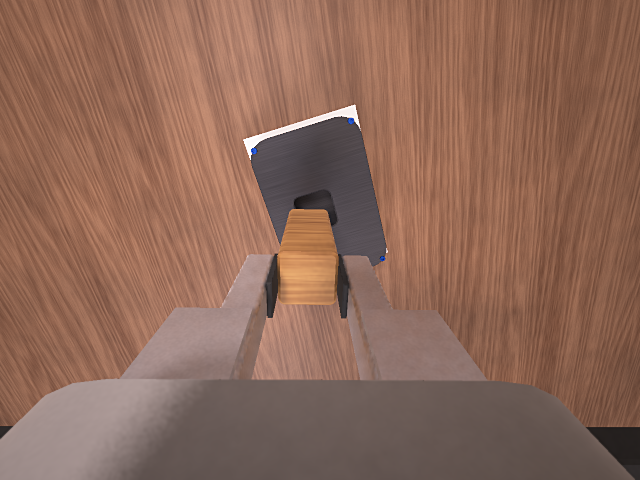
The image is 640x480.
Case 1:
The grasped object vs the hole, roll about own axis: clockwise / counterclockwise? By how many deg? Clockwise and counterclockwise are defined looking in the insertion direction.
17° clockwise

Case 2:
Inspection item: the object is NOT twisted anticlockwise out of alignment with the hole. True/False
True

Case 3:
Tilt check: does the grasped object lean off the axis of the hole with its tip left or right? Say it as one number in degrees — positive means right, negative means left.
1

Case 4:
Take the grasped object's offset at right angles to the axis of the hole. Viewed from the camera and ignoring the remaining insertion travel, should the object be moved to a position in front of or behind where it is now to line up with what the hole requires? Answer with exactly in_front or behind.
in_front

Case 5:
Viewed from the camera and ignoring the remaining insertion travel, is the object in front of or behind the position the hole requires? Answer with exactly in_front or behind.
behind

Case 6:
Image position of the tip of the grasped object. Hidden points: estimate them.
[308, 227]

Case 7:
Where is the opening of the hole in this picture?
[315, 211]

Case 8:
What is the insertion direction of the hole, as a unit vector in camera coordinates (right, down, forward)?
[-0.03, -0.33, 0.94]

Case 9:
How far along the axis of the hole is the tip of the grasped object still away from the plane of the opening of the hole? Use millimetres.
Hard to tell from nearly end-on: about 21 to 44 mm. A look from the side would help.

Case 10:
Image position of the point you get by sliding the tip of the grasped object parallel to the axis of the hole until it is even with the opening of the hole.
[308, 214]

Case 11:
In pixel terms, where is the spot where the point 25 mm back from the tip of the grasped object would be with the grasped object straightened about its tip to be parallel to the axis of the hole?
[308, 240]

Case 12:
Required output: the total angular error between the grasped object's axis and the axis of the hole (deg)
1
